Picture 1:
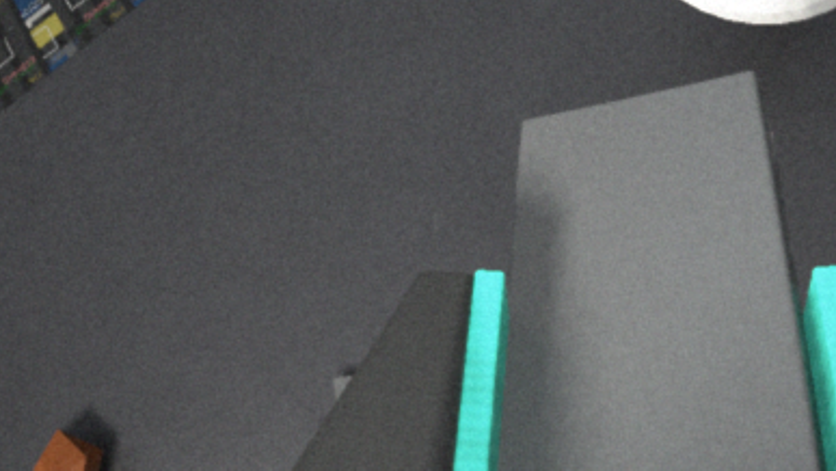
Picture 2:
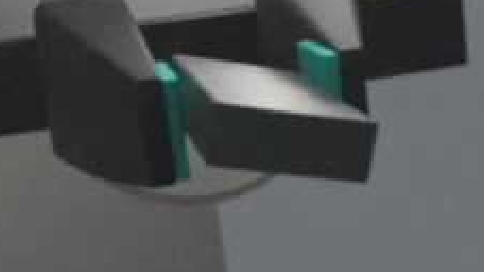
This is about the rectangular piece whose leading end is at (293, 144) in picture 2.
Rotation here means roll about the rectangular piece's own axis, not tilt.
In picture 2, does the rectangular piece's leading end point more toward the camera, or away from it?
toward
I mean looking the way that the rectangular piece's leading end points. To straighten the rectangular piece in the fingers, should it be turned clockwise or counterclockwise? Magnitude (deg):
16 degrees clockwise
